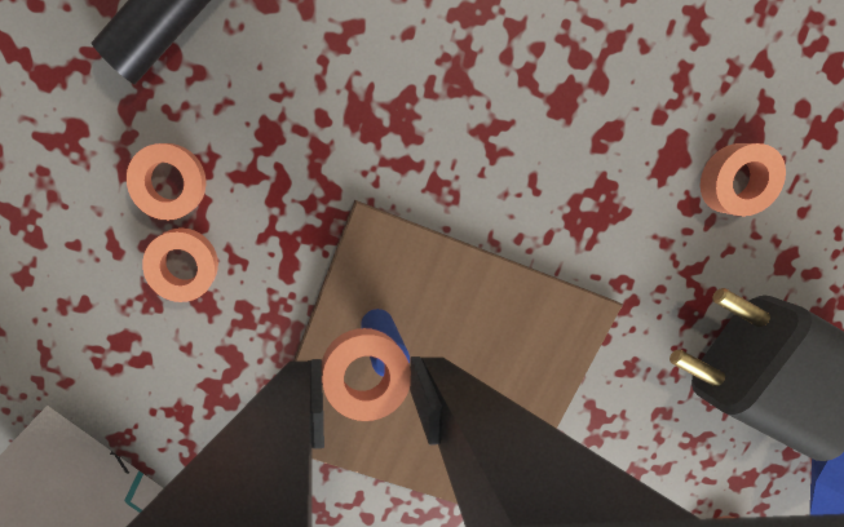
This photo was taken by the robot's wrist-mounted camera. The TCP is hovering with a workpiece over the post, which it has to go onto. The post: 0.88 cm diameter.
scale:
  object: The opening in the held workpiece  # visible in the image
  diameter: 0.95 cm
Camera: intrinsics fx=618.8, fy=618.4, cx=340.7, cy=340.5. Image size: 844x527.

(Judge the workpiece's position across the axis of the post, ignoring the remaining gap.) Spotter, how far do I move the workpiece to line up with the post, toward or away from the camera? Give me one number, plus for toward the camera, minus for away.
-3.2 mm

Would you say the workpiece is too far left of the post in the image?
Yes

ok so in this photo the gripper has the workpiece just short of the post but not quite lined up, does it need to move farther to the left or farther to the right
farther to the right

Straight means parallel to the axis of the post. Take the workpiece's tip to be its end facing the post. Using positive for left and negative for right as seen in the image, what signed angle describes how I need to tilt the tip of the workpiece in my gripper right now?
-3.6°

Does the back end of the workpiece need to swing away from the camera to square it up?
Yes

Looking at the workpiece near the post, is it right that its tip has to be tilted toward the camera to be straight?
Yes
